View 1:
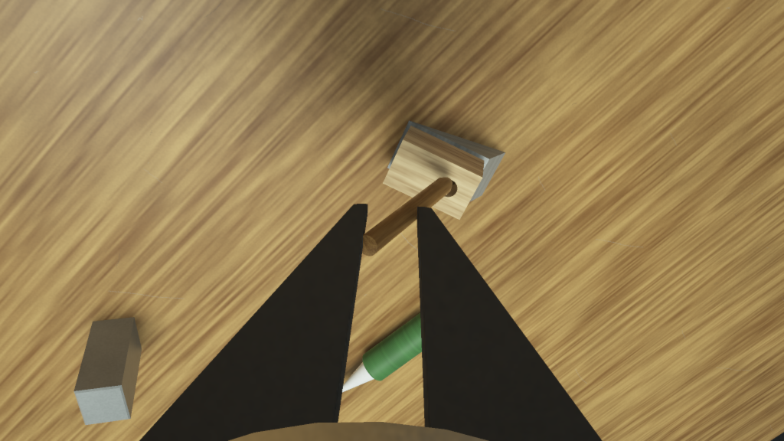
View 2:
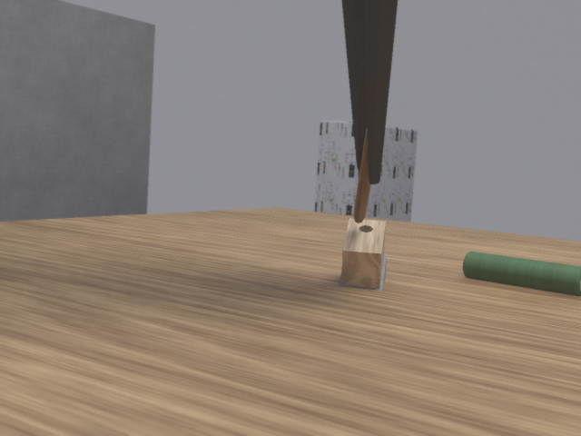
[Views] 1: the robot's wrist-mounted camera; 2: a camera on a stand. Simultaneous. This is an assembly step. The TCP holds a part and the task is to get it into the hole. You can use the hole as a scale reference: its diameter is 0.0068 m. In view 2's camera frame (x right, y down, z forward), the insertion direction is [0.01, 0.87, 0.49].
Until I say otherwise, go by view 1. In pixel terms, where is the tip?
(447, 182)
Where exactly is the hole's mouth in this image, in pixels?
(447, 188)
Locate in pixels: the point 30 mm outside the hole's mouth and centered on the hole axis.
(439, 221)
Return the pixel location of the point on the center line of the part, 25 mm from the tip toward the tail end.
(416, 206)
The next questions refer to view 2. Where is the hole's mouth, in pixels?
(366, 228)
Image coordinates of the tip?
(358, 220)
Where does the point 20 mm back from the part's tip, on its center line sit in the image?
(363, 190)
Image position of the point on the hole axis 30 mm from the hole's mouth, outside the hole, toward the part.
(368, 173)
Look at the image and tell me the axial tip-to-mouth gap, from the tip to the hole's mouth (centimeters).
0.5
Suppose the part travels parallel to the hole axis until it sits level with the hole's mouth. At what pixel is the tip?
(358, 229)
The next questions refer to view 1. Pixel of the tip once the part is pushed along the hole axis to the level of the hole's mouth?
(448, 177)
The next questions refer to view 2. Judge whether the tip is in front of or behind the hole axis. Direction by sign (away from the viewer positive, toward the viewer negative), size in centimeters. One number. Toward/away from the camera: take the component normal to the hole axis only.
-0.1
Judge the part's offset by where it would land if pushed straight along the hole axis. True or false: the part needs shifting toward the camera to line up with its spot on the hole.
False
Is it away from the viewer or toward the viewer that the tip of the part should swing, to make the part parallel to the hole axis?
Toward
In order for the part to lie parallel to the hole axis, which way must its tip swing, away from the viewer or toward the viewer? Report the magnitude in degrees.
16° toward
